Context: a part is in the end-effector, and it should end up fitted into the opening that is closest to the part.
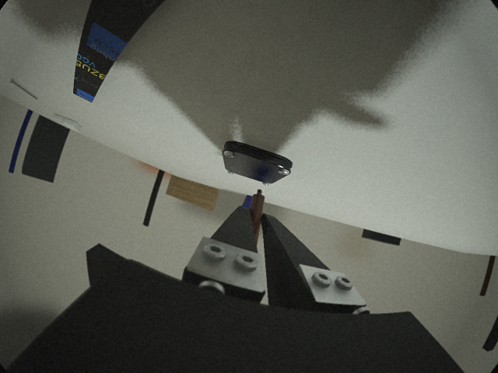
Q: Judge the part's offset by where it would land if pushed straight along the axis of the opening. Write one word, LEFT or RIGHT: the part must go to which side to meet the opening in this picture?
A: LEFT
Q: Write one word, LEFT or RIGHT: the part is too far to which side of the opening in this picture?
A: RIGHT
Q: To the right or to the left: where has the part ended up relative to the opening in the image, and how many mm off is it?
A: To the right, 2.0 mm
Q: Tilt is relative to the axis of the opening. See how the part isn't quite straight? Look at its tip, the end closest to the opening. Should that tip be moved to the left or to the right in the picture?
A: Right
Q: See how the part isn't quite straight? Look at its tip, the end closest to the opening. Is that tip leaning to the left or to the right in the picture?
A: Left
